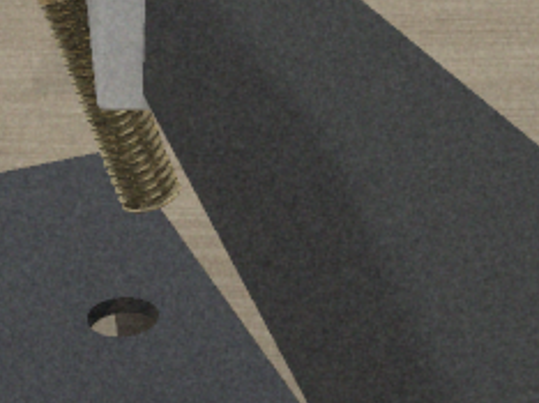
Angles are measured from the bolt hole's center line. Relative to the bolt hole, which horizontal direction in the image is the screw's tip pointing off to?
Right
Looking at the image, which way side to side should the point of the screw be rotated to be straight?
Left
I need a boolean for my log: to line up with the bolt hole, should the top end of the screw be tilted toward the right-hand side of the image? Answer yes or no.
yes
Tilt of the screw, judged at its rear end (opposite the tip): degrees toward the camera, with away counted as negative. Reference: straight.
-4°
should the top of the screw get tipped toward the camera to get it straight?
yes
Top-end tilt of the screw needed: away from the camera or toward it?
The top end needs tilting 4° toward the camera.
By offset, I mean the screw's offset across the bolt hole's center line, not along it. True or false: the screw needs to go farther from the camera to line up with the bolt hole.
True
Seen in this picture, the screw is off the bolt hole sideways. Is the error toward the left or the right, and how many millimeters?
Toward the right, 5 mm
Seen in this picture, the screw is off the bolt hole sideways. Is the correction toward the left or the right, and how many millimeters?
Toward the left, 5 mm
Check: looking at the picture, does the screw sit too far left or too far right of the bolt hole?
Too far right
